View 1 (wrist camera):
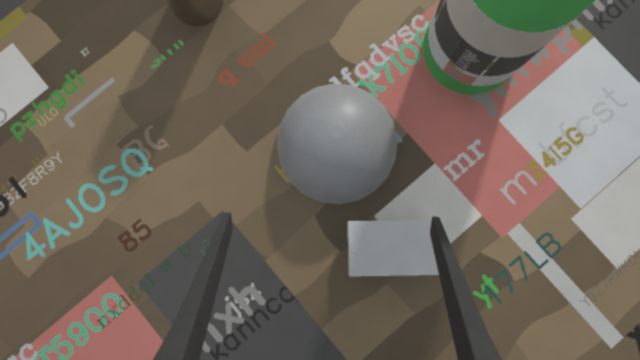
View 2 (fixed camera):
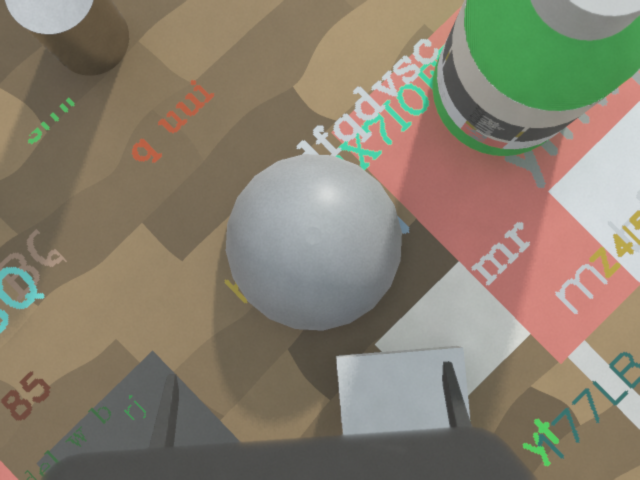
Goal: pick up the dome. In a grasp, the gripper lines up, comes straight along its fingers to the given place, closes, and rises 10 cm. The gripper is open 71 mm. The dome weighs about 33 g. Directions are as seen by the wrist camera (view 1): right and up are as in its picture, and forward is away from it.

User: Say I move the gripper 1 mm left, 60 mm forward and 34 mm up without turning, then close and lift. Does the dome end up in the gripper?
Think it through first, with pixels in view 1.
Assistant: Open fingertips: [251, 139] and [400, 142]
Their height above the table: 10 mm
Way in: clear.
The fingers overlap it by 22 mm from their tips.
Width at the pads: 56 mm
Once gripped, the pads press on it about 15° from head-on.
Weight: about 33 g
Center of mass: [337, 140]
The pads can hold that.
Answer: Yes.
